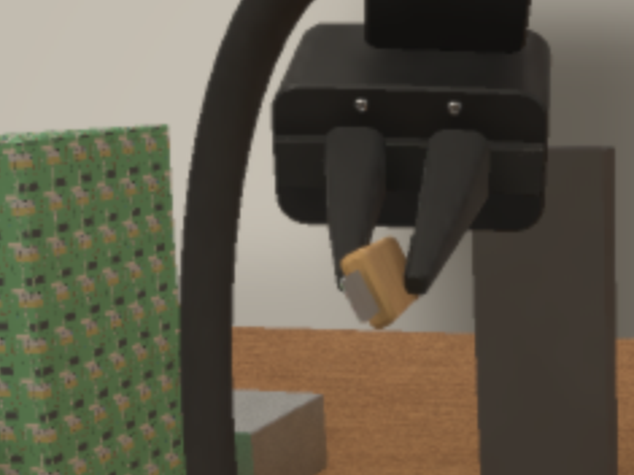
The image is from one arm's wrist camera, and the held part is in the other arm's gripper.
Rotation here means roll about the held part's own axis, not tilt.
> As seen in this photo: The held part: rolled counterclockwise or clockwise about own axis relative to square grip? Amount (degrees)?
Counterclockwise, 29°

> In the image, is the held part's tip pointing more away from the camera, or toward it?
Toward

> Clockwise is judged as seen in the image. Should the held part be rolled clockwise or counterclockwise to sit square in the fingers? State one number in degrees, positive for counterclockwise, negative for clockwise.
-29
